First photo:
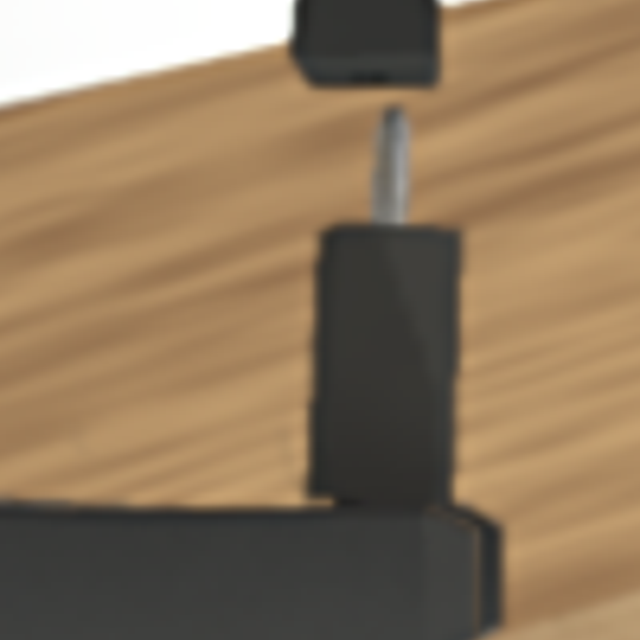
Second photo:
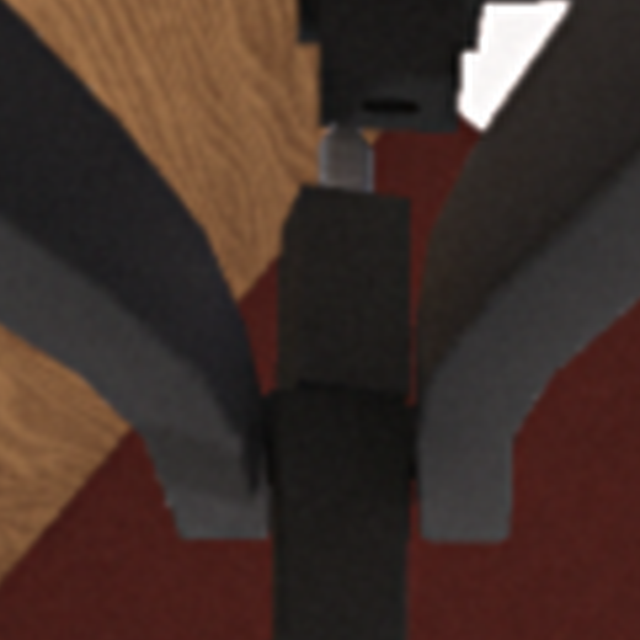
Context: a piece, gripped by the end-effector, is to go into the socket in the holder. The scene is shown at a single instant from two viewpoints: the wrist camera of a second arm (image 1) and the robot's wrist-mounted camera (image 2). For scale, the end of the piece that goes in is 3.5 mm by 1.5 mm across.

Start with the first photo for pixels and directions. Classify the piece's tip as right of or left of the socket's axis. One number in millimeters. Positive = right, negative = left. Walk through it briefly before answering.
Leading end at (393, 107), socket at (368, 77)
Gap along the axis ≈ 1.1 mm
Pushed straight in, it lands at (393, 85)
Its miss has a component of 25.0 px right
Scale that way ≈ 20.14 px/mm
Offset = 25.0 / 20.14 = 1.2 mm
Answer: 1.2

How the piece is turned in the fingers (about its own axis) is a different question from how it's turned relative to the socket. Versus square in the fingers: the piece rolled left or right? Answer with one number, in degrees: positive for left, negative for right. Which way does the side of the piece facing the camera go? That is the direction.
-18

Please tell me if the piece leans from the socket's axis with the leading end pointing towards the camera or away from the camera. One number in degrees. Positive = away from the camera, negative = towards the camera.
0

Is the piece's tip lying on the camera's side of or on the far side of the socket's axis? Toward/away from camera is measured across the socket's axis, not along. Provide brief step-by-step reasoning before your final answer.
The first photo: leading end at (393, 107), socket at (368, 77)
The second photo: leading end at (345, 129), socket at (389, 106)
Let g be the gap along the axis, d the offset away from the first photo's camera, and s the offset to the right in the first photo
s ≈ 1.2 mm
In the first photo it looks 1.5 mm out along the axis: 0.99 g + 0.14 d = 1.5
In the second photo it looks -2.7 mm across the axis (right is positive): -1.0 d - 0.09 s = -2.7
Solving: g = 1.1 mm, d = 2.6 mm
Answer: far side

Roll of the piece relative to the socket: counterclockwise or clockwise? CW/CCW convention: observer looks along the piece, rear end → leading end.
clockwise

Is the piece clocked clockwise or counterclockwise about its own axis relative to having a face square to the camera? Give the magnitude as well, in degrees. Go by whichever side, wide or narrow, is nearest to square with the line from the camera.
Hard to tell from this view: probably between 47 deg clockwise and 5 deg clockwise. I'd look again from closer, or from another side.
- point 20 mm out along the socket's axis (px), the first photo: (369, 496)
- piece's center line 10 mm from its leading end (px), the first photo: (385, 309)
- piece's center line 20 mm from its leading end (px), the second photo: (341, 418)
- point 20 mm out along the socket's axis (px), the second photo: (384, 401)
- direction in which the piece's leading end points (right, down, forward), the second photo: [-0.01, -0.92, 0.39]
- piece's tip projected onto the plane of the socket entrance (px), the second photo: (346, 113)
